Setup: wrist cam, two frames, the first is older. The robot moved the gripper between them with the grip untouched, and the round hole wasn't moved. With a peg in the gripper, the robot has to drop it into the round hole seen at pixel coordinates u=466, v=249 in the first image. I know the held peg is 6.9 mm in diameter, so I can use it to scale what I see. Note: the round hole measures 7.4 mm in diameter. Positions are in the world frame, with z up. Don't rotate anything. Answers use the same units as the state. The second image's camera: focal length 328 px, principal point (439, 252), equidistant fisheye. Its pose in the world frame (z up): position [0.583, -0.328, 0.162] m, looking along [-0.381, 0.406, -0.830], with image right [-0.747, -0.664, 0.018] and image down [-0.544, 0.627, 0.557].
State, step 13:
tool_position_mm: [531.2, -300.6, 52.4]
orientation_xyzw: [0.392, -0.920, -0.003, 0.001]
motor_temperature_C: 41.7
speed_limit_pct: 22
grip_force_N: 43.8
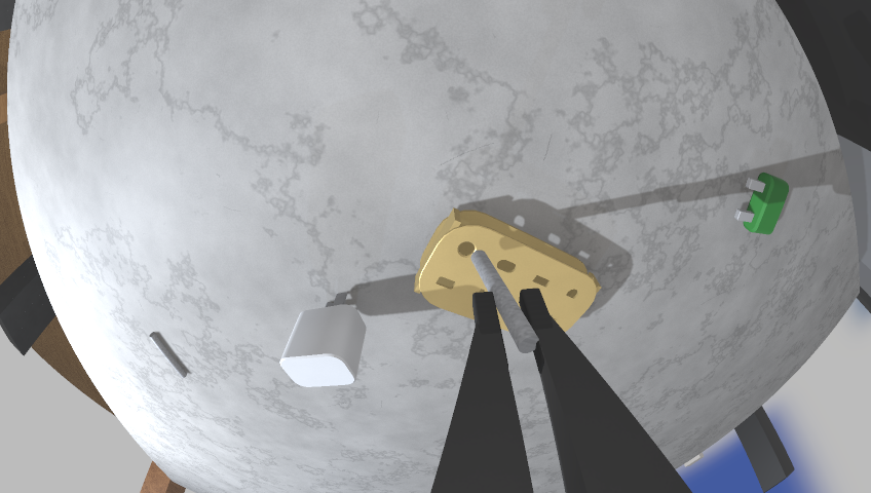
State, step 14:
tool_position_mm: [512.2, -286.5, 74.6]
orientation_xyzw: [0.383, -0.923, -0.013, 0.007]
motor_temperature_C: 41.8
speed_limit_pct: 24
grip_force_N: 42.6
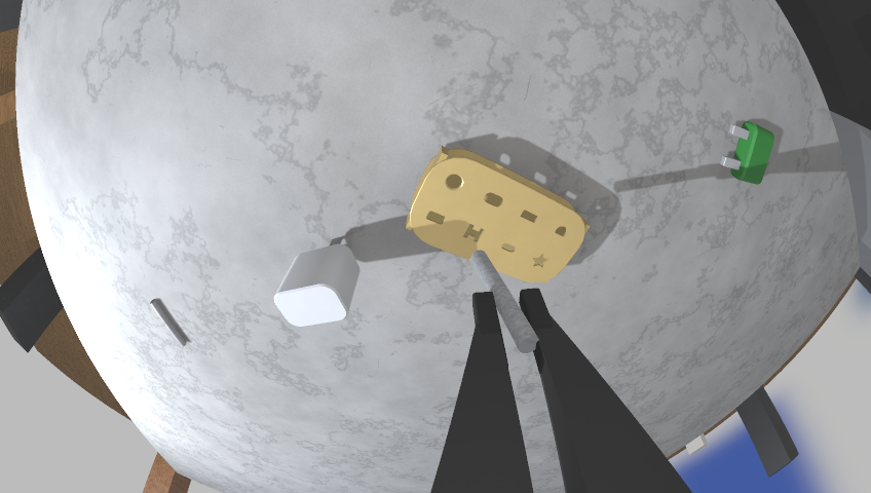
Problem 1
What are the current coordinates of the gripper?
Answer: [512.2, -286.5, 74.6]
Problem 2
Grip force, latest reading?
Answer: 42.6 N
